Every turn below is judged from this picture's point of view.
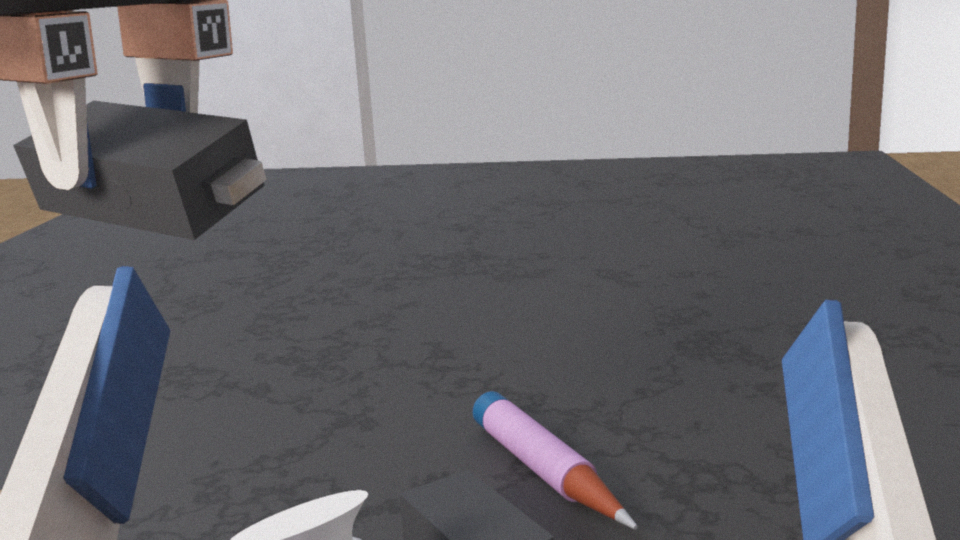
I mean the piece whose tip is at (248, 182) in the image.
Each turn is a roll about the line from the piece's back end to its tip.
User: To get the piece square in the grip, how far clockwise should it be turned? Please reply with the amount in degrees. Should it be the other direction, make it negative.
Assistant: 15.7
